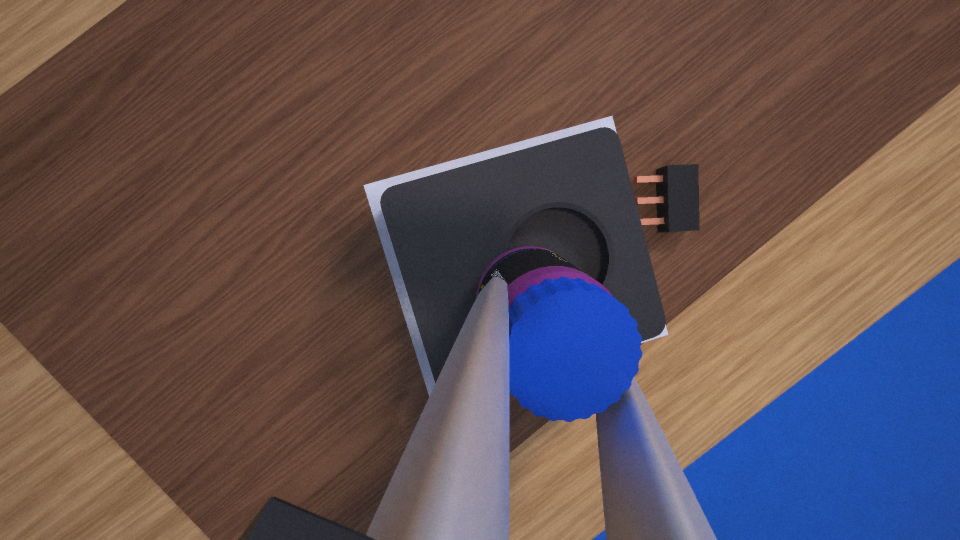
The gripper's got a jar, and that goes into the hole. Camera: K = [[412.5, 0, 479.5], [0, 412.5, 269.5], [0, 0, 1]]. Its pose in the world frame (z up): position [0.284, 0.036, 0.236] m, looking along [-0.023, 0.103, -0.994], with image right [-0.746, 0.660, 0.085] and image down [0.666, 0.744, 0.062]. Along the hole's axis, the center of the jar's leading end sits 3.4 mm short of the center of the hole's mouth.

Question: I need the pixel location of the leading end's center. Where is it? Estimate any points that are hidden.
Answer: (526, 295)
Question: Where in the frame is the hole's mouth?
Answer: (558, 260)
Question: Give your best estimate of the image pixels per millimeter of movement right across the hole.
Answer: 2.4
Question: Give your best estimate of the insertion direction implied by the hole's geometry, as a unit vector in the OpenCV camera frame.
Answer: [-0.09, -0.06, 0.99]
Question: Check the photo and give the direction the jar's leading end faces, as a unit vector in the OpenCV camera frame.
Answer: [-0.11, -0.23, 0.97]
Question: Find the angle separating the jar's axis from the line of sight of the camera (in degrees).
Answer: 21.4°
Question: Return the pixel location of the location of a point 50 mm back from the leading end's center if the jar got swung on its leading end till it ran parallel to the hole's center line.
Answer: (561, 317)
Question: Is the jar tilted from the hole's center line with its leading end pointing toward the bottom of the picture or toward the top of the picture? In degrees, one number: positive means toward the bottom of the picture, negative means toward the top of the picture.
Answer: -10.0
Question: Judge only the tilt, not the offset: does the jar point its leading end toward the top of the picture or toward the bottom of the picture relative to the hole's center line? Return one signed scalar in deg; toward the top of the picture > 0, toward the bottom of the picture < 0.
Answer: 10.0
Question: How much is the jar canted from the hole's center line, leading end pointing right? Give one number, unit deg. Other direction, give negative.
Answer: -1.6
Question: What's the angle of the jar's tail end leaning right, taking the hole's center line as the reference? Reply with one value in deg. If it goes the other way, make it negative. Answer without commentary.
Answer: 1.6
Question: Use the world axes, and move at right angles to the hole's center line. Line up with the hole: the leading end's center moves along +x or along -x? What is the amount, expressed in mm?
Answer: -x, 19.7 mm
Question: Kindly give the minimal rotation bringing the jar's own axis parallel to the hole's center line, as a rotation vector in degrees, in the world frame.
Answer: [9, -5, 0]
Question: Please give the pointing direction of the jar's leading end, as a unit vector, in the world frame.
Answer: [-0.09, -0.15, -0.98]
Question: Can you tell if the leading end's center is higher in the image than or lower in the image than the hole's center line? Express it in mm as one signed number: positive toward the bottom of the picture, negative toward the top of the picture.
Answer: 13.9
